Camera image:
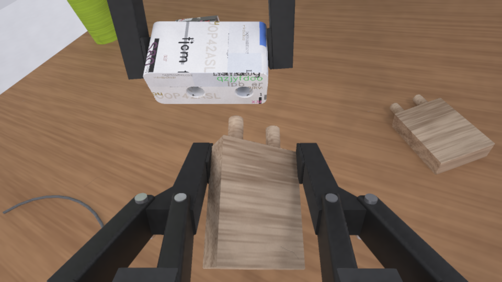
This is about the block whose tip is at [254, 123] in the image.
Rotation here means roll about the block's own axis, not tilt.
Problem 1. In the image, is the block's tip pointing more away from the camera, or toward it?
away
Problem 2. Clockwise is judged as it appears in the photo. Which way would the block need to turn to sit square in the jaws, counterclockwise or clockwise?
counterclockwise
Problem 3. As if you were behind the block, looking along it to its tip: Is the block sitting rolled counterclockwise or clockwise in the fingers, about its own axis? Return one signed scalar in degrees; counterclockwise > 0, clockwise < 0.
-28
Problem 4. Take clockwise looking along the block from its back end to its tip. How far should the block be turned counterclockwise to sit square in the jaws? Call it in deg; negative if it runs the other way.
28
